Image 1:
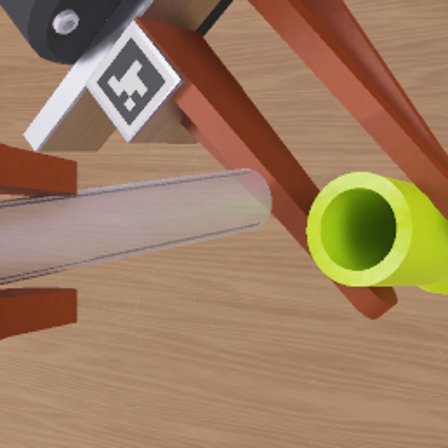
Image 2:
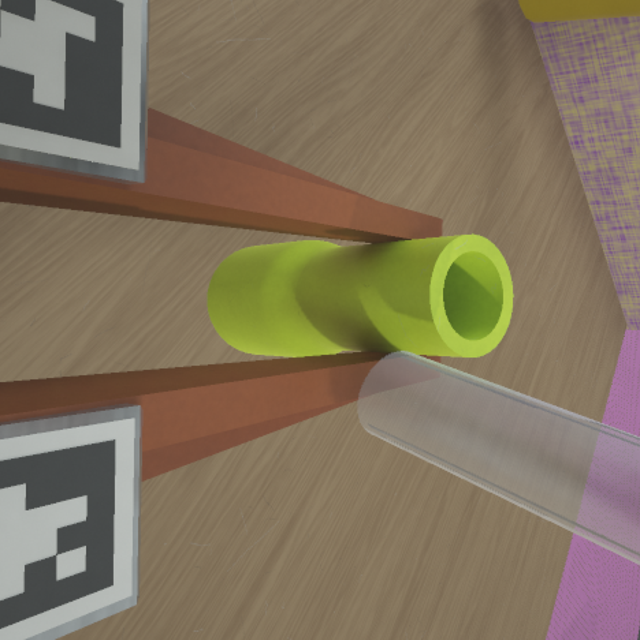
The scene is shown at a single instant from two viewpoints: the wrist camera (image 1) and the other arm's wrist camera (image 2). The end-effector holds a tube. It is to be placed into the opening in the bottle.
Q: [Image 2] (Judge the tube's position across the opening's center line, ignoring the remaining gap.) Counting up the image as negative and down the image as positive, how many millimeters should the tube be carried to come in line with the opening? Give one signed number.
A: -13.4 mm
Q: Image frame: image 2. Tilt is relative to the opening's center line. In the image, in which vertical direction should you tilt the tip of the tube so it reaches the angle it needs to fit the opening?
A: Down
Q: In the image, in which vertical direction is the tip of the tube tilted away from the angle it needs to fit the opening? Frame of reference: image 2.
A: Up
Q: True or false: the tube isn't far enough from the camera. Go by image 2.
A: True
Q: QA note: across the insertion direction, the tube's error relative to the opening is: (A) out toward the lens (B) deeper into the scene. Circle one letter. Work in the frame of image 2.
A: A
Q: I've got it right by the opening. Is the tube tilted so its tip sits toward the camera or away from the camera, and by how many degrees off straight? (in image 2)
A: Tip toward the camera, 4°
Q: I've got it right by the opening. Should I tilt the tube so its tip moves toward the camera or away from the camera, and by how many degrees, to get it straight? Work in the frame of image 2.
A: Tip away from the camera, 4°
